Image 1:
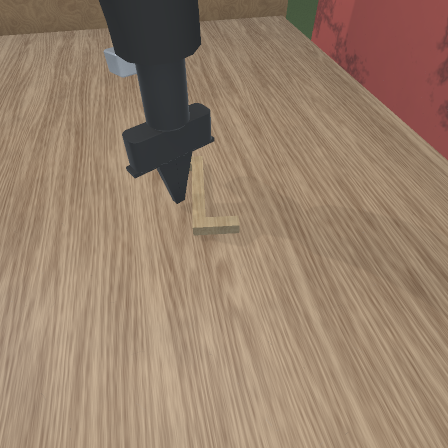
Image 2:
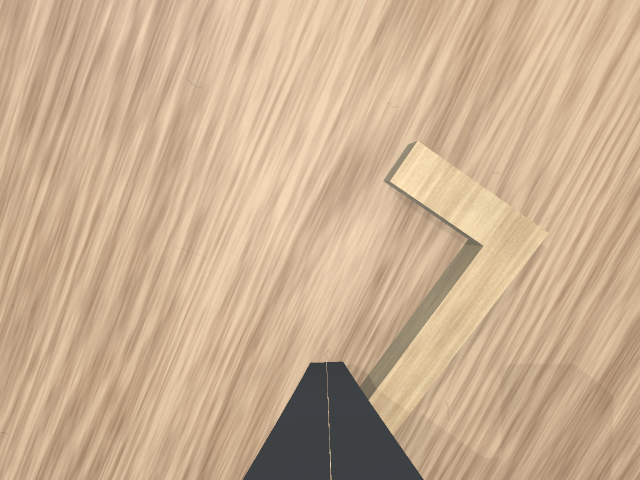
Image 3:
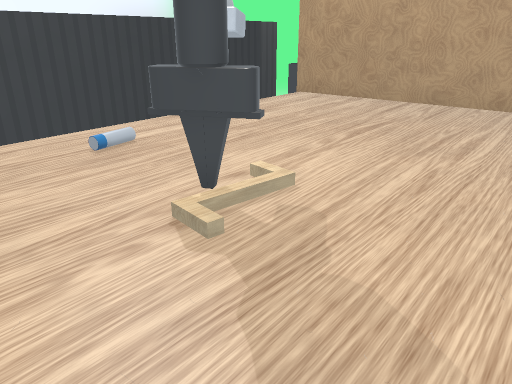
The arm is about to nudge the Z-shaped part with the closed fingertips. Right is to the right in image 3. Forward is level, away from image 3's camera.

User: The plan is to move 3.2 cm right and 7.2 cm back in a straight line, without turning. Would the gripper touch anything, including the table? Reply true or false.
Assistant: true
